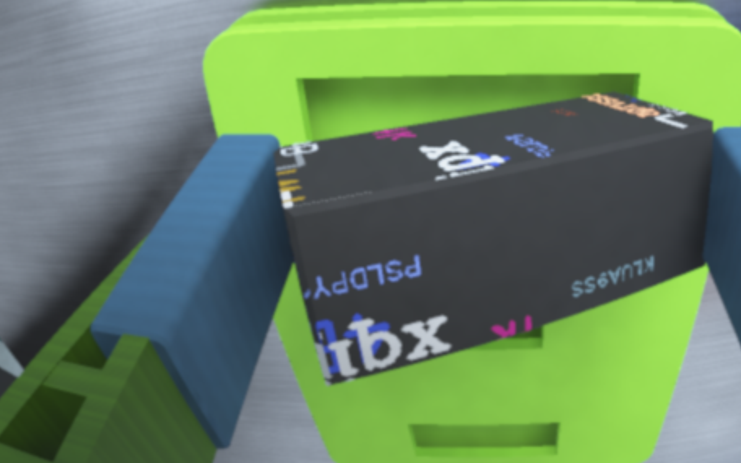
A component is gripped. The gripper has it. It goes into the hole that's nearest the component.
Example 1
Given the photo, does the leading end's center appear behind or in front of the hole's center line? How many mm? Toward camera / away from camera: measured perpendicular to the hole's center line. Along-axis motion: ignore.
1.4 mm in front
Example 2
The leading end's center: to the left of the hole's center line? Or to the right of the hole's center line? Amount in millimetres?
0.2 mm left
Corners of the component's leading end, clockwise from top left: (278, 150), (607, 95), (608, 210), (303, 283)
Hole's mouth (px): (468, 144)
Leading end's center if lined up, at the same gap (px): (464, 193)
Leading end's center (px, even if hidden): (463, 186)
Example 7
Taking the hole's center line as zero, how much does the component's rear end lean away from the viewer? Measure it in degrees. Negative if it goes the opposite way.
-17
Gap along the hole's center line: 16.0 mm
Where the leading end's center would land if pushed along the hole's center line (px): (467, 137)
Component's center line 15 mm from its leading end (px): (502, 219)
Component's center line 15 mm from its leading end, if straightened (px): (459, 246)
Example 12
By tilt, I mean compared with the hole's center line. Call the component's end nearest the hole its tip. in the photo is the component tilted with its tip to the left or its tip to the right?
left
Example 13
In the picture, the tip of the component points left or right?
left
